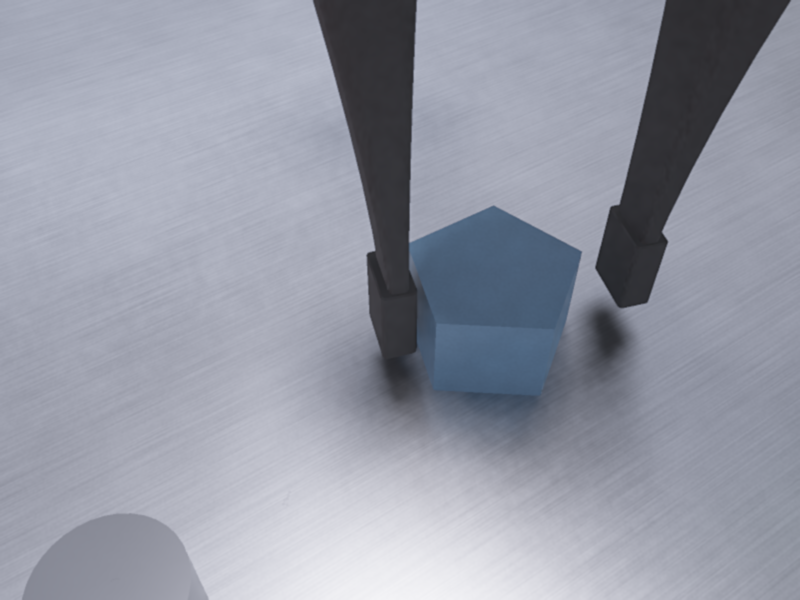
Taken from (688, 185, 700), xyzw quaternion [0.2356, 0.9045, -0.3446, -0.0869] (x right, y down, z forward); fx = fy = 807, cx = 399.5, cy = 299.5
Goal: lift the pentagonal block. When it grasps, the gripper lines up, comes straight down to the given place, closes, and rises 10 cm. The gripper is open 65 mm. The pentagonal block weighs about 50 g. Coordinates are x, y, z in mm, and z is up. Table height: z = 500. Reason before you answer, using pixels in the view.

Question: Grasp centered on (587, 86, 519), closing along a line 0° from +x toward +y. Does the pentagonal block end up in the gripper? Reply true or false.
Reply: Open fingertips: (446, 415) and (637, 324)
Their height above the table: 19 mm
Way in: clear.
The fingers overlap it by 12 mm from their tips.
They meet a corner or a slope.
That's too steep for friction to hold.
Answer: false
